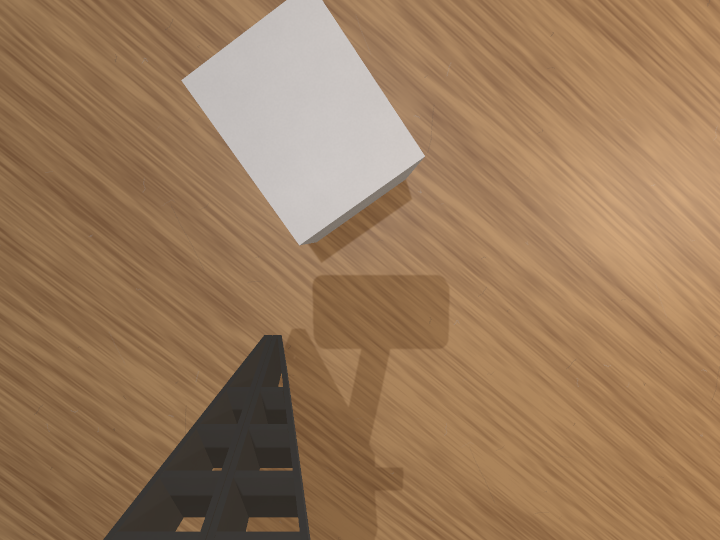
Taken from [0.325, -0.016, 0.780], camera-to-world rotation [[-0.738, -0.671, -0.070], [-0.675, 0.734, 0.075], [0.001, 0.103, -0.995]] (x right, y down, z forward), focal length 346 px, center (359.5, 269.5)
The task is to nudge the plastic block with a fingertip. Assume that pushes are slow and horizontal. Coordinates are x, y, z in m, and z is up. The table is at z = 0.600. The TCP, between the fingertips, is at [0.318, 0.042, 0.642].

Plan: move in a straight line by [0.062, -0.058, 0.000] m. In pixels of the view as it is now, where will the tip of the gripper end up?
[253, 137]

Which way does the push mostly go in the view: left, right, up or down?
up

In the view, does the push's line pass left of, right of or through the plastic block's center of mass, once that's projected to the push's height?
Left of it

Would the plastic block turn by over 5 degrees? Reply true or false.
true
